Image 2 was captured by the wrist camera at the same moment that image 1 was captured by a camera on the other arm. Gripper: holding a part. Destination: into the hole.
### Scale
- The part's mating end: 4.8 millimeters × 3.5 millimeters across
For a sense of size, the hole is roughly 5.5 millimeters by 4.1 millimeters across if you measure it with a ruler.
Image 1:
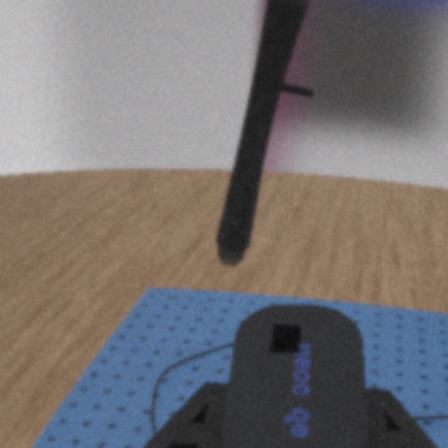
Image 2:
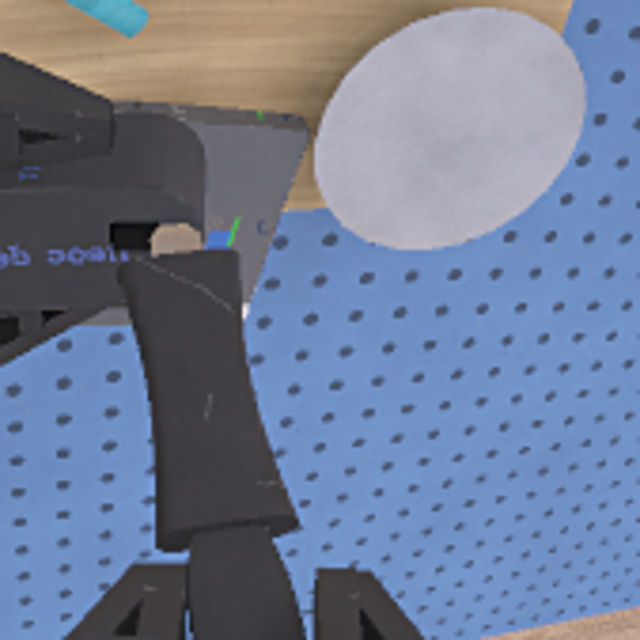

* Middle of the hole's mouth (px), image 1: (285, 338)
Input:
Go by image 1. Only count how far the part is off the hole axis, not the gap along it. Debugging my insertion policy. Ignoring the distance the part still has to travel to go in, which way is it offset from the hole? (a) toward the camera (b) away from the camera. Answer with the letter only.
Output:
b
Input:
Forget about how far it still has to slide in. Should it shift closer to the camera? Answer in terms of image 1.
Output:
Yes
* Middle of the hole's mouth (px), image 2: (135, 236)
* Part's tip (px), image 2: (172, 231)
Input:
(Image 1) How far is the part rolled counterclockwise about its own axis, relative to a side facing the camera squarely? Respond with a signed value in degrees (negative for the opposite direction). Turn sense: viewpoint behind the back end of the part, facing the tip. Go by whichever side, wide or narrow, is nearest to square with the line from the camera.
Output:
-1.4
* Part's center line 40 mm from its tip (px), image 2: (239, 592)
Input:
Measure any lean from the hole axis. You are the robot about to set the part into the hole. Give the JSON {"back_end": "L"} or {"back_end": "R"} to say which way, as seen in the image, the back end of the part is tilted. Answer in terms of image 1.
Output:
{"back_end": "R"}
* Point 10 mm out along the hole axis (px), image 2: (129, 293)
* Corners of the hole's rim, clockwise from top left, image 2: (109, 222), (159, 221), (160, 250), (111, 251)
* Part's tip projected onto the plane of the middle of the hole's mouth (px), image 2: (175, 178)
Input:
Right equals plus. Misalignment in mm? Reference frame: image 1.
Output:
-7.3 mm
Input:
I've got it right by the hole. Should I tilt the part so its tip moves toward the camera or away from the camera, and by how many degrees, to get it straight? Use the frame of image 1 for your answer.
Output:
Tip away from the camera, 7.9°
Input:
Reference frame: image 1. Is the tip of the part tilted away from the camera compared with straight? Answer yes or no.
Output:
no
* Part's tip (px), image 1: (229, 261)
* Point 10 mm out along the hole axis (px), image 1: (286, 282)
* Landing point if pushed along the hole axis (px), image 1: (232, 314)
